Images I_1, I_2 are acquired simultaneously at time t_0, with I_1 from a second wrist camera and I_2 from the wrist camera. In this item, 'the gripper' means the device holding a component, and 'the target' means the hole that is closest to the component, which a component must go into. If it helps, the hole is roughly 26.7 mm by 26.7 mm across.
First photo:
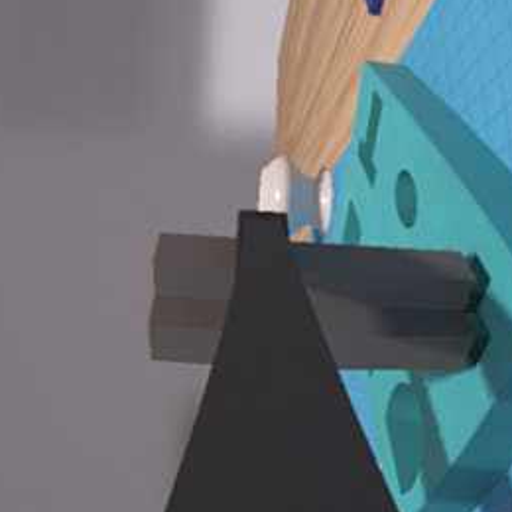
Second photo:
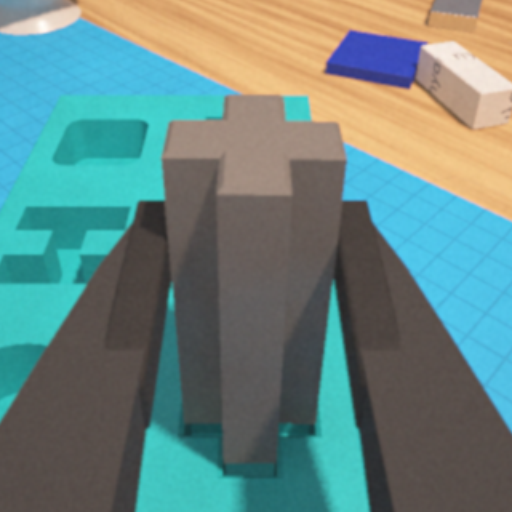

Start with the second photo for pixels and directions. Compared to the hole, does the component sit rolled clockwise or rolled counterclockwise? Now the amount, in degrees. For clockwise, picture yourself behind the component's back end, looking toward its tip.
0.0°
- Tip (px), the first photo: x=452, y=311
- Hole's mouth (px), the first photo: x=460, y=311
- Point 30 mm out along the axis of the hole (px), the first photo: x=332, y=308
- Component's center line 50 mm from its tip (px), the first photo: x=227, y=302
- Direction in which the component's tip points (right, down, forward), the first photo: [1.00, 0.06, 0.05]
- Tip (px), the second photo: x=250, y=403
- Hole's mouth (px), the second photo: x=249, y=409
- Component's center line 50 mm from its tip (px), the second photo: x=253, y=215
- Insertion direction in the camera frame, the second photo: [0.00, 0.82, 0.57]
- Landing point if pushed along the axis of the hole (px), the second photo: x=250, y=409
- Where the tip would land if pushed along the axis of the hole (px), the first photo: x=460, y=311
